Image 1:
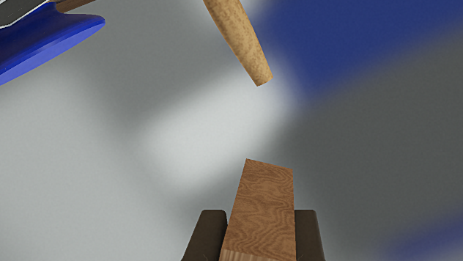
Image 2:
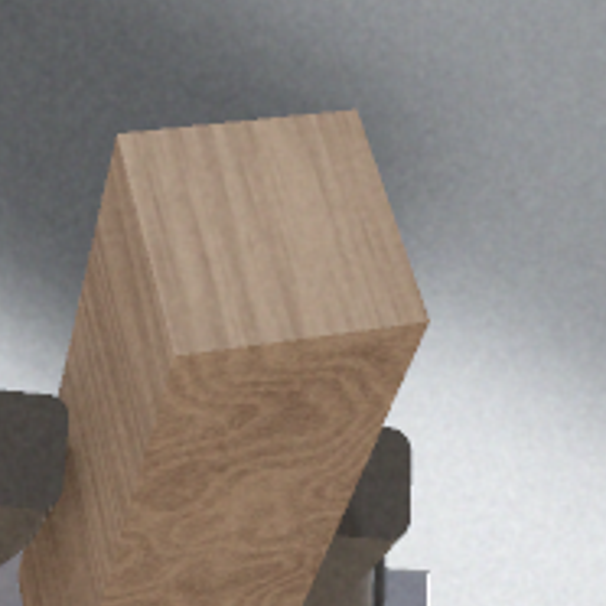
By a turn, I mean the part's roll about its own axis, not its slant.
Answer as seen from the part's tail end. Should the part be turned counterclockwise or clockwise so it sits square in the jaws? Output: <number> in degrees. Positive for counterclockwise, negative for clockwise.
14
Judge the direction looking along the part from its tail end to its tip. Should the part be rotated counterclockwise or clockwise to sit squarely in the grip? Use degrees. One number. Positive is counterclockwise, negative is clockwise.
14
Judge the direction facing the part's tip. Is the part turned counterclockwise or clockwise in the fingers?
Counterclockwise
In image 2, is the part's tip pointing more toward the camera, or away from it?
Toward
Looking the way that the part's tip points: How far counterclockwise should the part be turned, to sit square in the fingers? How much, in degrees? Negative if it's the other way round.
14
